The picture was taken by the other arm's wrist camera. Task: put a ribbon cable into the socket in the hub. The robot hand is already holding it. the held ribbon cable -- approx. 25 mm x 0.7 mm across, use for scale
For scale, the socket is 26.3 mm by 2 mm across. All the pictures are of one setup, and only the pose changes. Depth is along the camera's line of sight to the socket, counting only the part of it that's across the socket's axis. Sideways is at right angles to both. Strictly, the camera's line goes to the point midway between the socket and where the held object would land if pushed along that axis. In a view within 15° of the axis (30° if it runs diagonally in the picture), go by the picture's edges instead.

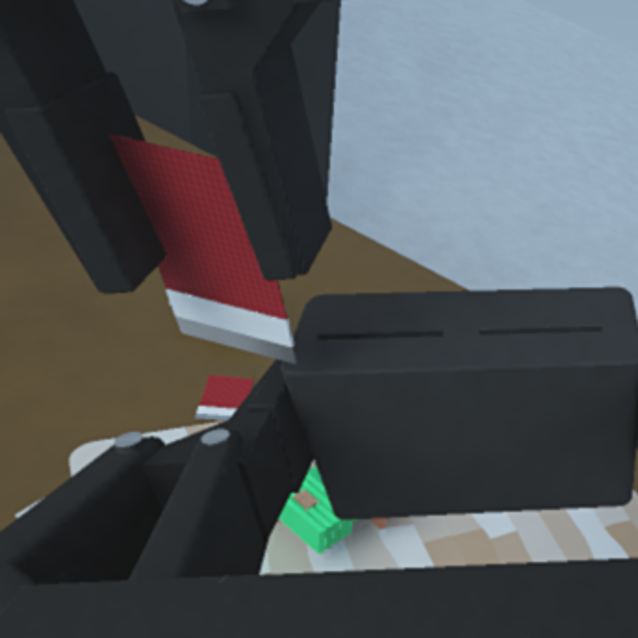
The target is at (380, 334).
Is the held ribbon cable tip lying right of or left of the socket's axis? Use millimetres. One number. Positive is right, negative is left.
-26
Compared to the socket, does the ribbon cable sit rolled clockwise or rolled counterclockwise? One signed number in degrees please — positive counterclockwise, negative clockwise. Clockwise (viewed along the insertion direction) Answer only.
-21
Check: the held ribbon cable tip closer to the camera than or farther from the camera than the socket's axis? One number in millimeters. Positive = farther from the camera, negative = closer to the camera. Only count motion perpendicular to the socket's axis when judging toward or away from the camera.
-1

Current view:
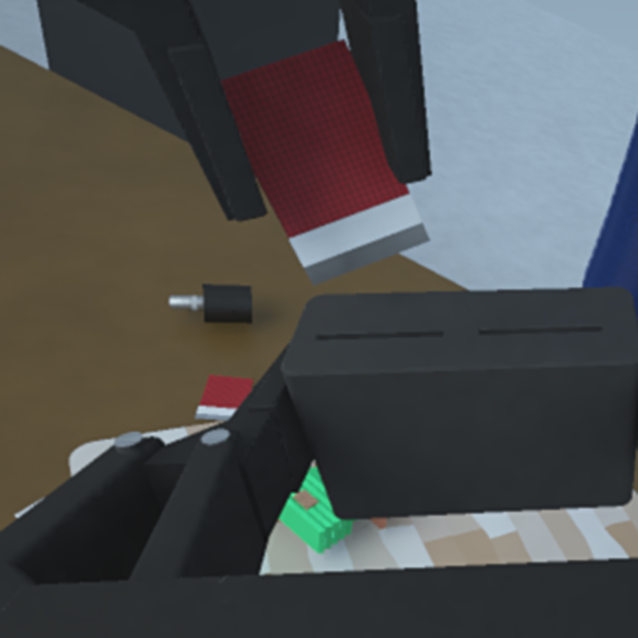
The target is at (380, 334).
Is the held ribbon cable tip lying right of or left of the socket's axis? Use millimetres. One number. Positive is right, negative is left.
2
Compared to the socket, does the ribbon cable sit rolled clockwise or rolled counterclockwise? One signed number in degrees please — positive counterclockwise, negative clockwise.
16
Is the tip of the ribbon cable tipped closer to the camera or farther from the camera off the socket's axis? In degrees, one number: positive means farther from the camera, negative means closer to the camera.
-16
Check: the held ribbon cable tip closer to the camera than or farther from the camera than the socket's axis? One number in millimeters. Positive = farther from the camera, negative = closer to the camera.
5

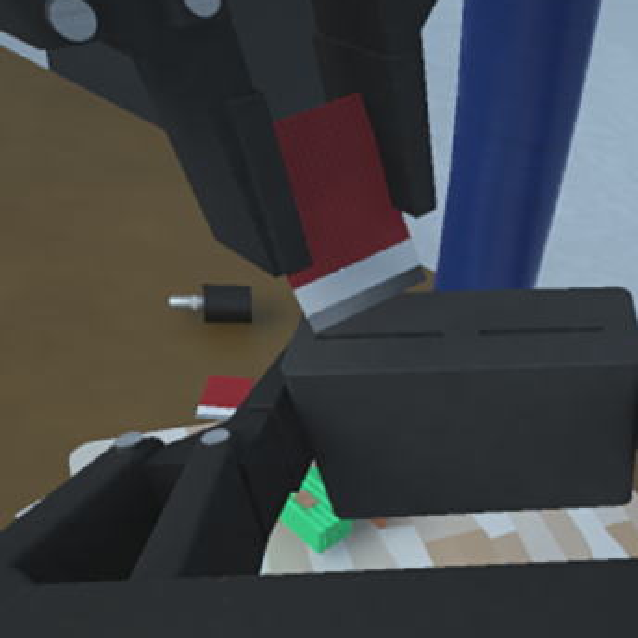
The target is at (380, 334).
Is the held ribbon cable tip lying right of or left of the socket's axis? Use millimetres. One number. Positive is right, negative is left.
0
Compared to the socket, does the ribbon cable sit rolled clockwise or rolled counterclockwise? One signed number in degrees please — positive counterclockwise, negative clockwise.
31
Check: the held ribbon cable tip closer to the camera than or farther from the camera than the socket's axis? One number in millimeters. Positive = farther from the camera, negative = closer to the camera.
1

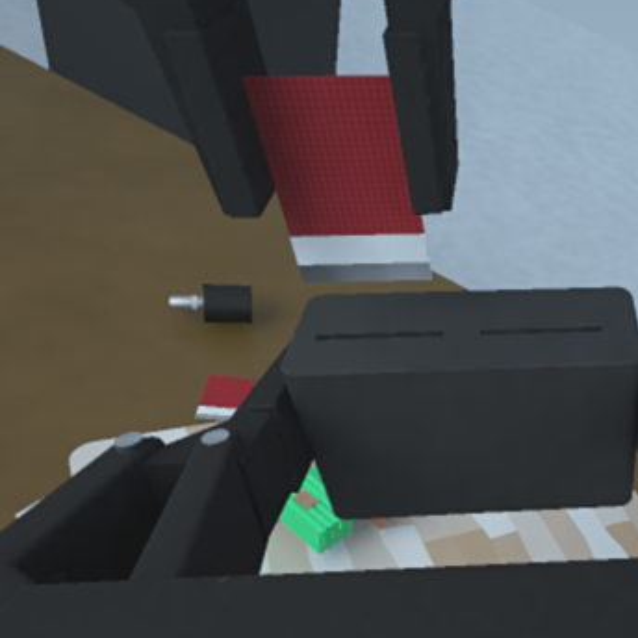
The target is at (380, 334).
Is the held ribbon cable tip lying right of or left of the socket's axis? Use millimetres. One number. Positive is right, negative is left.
0
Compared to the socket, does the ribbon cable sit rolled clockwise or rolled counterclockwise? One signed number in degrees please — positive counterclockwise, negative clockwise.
0
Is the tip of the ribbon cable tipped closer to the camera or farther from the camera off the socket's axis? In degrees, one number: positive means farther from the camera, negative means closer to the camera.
0
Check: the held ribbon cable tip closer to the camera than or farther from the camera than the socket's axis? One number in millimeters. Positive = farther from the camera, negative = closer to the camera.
0

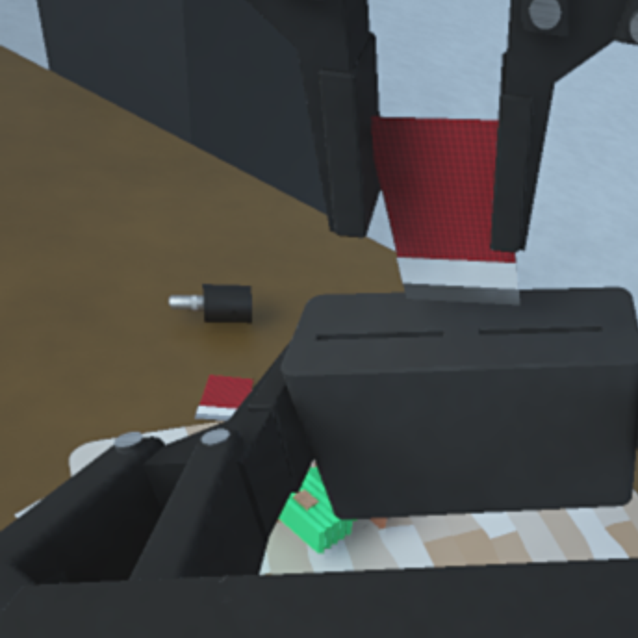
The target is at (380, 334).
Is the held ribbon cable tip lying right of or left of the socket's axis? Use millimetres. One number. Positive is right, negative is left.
18
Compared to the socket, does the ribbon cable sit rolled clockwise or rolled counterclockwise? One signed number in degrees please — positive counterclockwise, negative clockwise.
-12
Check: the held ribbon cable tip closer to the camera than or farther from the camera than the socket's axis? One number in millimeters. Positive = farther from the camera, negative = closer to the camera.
1

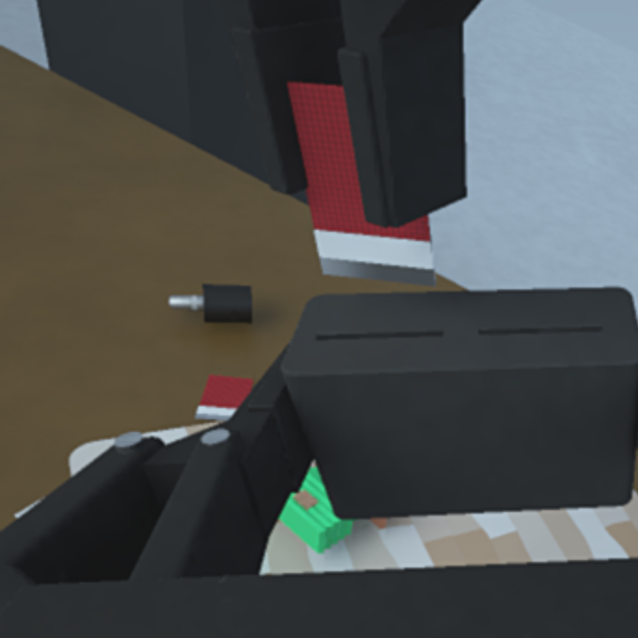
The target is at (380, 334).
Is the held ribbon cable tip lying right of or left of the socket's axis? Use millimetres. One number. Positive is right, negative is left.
2
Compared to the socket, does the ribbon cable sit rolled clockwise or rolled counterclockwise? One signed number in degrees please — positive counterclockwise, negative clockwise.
-13
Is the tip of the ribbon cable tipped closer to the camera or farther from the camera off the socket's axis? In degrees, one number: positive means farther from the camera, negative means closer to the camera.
-4
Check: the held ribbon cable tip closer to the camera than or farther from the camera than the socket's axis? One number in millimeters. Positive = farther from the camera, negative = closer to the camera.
9

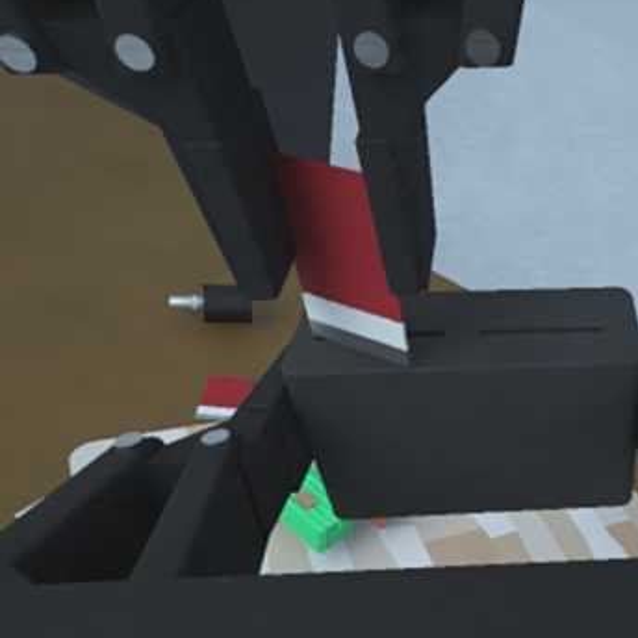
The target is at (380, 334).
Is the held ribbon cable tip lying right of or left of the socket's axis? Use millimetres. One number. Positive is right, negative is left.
-5
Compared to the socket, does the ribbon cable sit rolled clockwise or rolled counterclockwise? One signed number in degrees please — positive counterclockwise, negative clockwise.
-31
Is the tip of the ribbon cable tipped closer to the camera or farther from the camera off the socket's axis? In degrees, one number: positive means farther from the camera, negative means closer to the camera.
-3
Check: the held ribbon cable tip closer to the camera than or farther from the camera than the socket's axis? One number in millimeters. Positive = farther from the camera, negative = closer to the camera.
-5
